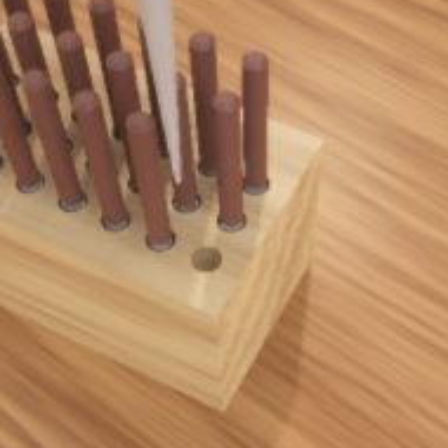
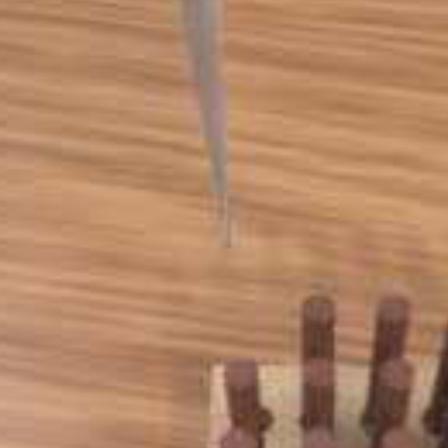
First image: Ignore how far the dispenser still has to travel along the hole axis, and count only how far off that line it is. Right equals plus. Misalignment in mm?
-3.8 mm
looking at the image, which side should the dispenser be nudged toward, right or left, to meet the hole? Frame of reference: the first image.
right
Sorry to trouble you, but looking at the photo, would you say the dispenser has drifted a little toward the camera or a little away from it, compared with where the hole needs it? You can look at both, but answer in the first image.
toward
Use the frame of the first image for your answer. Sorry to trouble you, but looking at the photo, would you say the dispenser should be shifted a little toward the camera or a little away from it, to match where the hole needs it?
away
